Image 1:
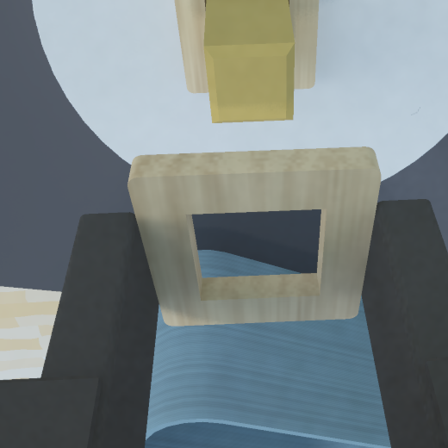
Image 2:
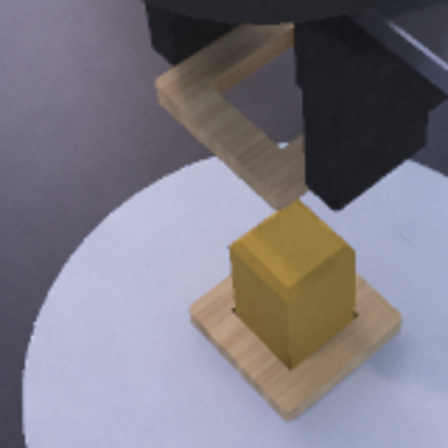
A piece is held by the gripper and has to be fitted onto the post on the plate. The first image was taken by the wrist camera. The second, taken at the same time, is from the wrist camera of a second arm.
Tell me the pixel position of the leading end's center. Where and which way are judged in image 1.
[257, 235]
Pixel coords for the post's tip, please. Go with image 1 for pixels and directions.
[251, 89]
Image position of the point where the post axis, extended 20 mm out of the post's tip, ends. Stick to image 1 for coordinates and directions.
[253, 140]
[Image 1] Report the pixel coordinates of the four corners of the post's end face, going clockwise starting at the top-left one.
[213, 58], [286, 55], [286, 118], [219, 120]
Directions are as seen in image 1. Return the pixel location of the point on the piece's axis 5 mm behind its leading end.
[258, 256]
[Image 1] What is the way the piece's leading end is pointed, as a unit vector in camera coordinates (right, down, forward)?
[-0.04, -0.75, 0.66]
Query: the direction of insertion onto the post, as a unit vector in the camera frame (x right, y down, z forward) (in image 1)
[-0.05, -0.75, 0.66]
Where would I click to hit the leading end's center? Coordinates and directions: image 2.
[288, 104]
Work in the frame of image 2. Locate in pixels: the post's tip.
[291, 243]
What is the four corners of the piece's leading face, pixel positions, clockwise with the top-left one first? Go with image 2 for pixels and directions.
[154, 99], [296, 8], [423, 108], [278, 214]
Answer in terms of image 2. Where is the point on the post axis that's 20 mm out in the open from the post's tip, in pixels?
[289, 191]
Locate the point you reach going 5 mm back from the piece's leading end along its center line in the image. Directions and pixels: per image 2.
[287, 87]
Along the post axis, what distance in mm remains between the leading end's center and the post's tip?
48.8 mm
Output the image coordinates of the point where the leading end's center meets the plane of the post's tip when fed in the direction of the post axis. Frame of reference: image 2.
[293, 241]
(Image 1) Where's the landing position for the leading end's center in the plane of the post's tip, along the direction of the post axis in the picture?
[250, 87]
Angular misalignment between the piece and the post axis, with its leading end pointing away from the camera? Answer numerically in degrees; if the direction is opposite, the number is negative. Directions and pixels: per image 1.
0
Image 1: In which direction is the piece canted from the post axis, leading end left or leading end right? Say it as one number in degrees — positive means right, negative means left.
0
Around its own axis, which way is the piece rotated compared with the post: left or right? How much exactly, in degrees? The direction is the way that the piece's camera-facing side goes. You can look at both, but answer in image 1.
0°
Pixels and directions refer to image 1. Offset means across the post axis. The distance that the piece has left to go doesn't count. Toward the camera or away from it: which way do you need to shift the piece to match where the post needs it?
Away
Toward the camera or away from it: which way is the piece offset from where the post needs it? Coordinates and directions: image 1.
Toward
